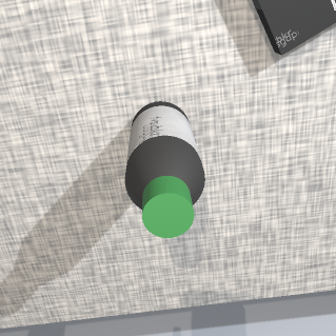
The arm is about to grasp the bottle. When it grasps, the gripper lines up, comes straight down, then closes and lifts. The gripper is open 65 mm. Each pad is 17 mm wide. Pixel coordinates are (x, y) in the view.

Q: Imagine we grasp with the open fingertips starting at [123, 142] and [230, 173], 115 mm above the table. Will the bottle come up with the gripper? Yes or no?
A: No
